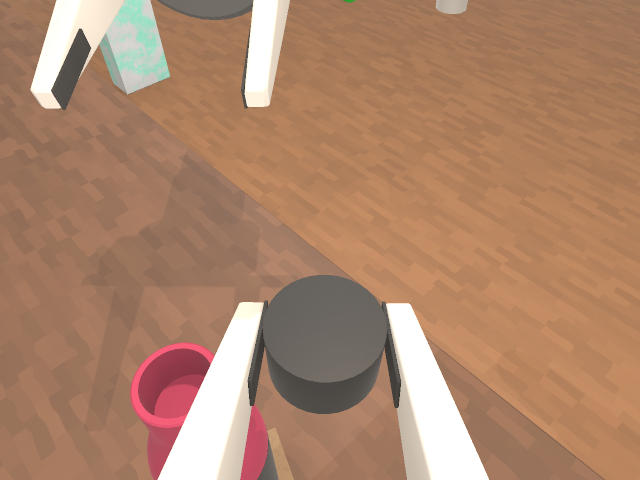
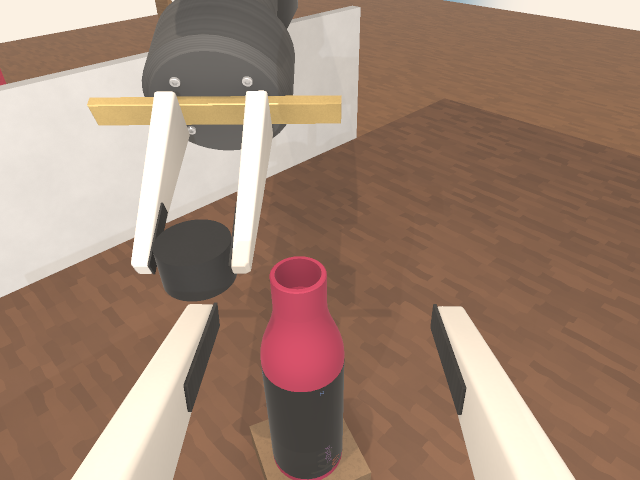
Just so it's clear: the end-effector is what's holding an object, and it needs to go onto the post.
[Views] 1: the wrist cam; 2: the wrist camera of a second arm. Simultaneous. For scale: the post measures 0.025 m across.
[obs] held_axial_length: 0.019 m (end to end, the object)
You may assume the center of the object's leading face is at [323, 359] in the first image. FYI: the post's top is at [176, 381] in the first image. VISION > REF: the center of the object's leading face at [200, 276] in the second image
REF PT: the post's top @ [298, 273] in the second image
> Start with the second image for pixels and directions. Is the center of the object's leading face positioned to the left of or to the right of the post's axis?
left
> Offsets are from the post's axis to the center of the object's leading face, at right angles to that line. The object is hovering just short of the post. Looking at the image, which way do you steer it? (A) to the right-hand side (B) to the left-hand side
A
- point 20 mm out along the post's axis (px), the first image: [157, 346]
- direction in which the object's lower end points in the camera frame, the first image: [-0.01, 0.67, 0.74]
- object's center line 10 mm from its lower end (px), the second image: [196, 258]
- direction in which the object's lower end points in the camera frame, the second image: [0.03, 0.80, 0.60]
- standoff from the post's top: 3.2 mm
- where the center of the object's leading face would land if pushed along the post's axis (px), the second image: [201, 282]
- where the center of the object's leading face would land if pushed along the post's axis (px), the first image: [323, 365]
